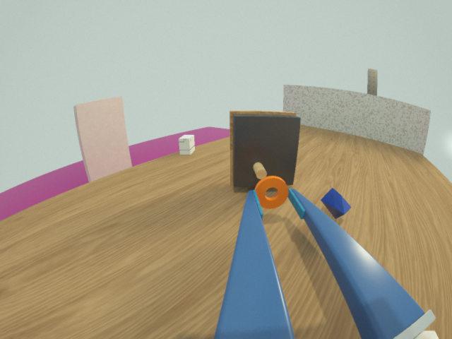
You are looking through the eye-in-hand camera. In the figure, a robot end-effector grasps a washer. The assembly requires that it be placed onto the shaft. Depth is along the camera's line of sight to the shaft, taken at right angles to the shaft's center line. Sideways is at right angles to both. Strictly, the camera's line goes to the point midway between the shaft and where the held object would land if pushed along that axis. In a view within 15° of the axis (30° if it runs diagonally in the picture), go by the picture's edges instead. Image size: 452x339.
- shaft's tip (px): (261, 174)
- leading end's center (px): (270, 191)
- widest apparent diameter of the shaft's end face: 11 px
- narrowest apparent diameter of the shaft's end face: 10 px
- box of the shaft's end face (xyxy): [256, 169, 266, 179]
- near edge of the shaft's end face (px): (259, 170)
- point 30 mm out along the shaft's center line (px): (268, 189)
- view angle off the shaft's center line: 27°
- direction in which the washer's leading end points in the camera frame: [0.05, -0.35, 0.94]
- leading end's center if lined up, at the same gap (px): (270, 193)
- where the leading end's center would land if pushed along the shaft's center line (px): (261, 172)
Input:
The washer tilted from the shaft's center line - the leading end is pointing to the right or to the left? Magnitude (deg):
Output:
right, 1°
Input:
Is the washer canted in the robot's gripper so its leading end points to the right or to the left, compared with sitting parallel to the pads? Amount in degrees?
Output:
Unclear from this view: probably between 8° left and 34° right. A closer look or another angle would help.
